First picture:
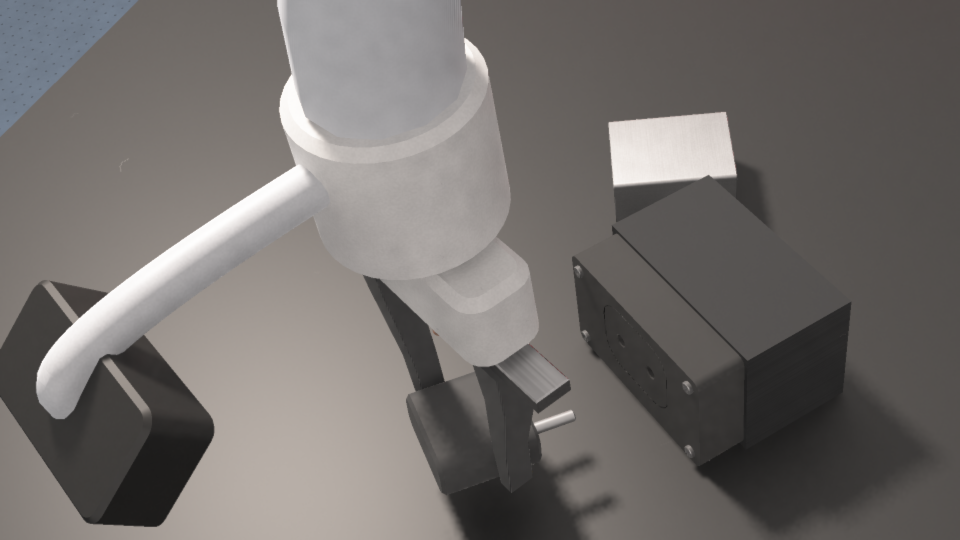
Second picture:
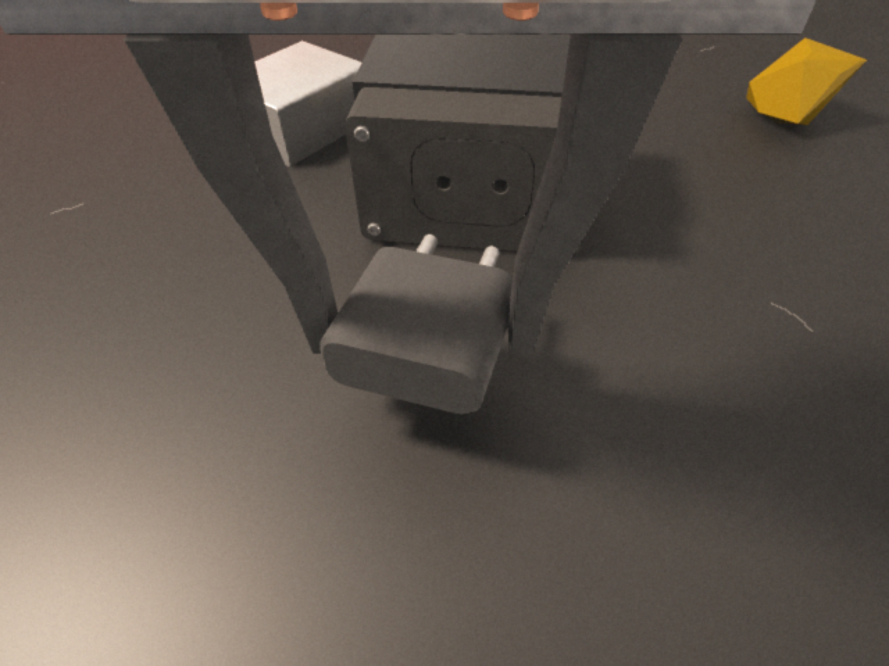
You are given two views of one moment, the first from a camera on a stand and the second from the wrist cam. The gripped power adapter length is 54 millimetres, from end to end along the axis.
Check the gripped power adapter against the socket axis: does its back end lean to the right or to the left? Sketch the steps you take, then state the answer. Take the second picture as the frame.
Leading end at x=461, y=245
50 mm back along its center line: x=404, y=365
If it were straight, that would be at x=439, y=377
The difference has a component of 36.5 px to the left
At about 4.14 px/mm, that's 36.5 / 4.14 = 8.8 mm
Its back end leans asin(8.8 / 50) = 10° that way, so its leading end points to the right
Answer: left

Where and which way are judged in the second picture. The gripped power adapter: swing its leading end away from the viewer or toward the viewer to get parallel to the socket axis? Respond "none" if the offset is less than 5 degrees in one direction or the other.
none

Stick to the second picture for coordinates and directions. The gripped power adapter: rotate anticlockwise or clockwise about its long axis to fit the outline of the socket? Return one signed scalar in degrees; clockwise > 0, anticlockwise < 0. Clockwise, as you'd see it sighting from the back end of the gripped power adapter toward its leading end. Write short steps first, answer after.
Across its leading end, its midline runs from x=424, y=238 to x=499, y=252
Matched to the socket, that would run from x=424, y=238 to x=499, y=252
So it's rolled about 0°
Answer: 0

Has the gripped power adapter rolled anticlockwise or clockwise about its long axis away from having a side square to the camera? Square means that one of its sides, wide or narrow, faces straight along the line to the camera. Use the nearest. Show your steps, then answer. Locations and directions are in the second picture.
Across its leading end, its midline runs from x=424, y=238 to x=499, y=252
Square to the camera, that would run from x=426, y=228 to x=496, y=262
So it's rolled about 19° anticlockwise
Answer: anticlockwise

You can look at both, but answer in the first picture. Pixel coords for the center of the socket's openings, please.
x=635, y=356

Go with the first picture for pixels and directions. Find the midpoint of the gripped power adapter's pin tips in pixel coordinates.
x=563, y=396

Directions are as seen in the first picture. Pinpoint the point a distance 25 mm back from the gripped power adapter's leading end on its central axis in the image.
x=500, y=418

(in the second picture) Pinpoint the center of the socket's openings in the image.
x=471, y=185

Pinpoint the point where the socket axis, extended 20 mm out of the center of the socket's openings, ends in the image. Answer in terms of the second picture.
x=465, y=221

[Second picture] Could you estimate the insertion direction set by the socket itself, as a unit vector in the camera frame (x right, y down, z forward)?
[0.12, -0.75, 0.65]

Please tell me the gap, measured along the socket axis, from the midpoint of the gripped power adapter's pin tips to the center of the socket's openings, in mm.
31.5

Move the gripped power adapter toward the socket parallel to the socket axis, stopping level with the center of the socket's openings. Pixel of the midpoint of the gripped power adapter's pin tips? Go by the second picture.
x=471, y=185

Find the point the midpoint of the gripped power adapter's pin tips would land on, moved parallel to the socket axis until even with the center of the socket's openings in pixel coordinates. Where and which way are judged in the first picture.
x=635, y=356
